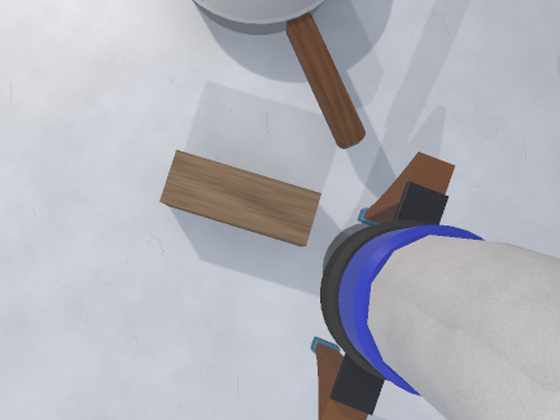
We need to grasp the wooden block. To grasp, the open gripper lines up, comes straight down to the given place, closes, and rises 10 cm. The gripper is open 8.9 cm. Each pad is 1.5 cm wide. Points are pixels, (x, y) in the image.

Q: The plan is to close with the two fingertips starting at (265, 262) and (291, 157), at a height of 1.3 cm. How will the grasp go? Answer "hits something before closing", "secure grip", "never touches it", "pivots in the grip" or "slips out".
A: secure grip
